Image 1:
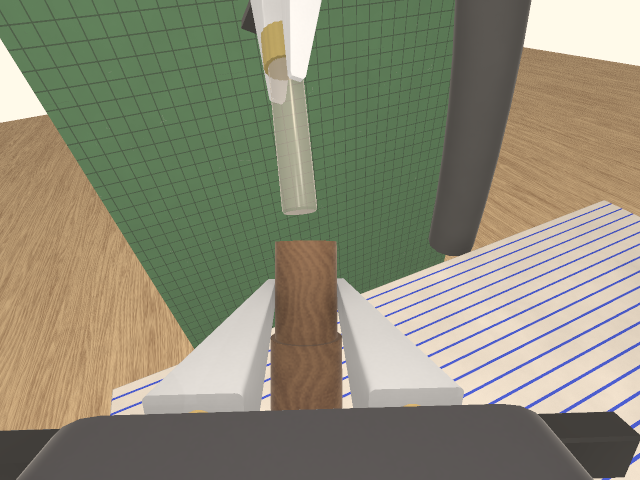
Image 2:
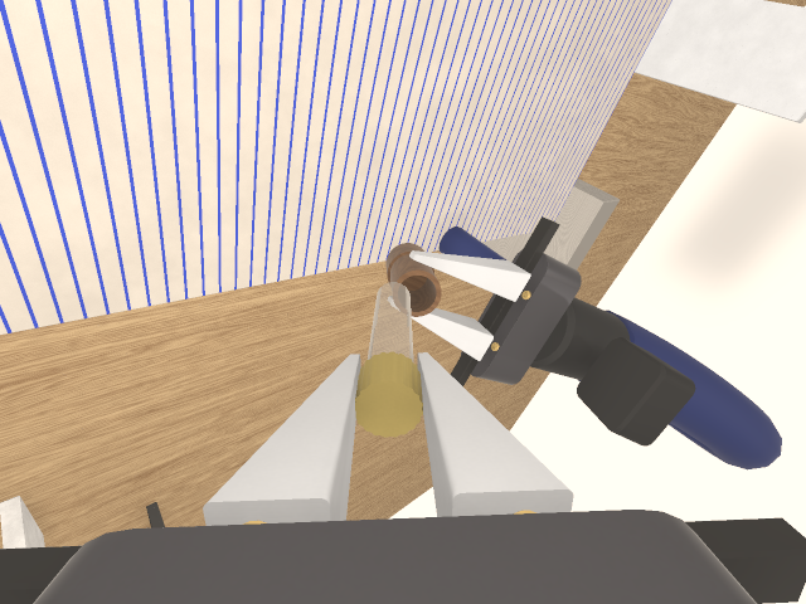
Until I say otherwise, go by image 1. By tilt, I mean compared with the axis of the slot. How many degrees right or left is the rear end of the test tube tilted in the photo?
6° left.
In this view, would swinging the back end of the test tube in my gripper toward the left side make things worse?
Yes
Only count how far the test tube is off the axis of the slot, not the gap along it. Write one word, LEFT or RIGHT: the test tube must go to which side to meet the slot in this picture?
RIGHT
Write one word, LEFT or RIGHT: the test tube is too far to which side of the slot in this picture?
LEFT
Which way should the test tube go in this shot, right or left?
It should go right.
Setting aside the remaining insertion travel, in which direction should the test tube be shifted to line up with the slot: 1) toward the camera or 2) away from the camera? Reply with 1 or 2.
1
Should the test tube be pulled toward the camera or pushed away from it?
pulled
